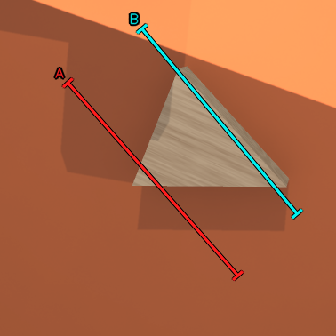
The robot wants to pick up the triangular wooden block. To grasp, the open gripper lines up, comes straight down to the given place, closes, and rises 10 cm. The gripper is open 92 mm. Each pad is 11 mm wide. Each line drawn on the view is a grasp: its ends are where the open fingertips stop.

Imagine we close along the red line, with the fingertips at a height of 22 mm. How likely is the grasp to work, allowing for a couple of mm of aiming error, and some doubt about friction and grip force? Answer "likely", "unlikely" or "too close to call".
unlikely
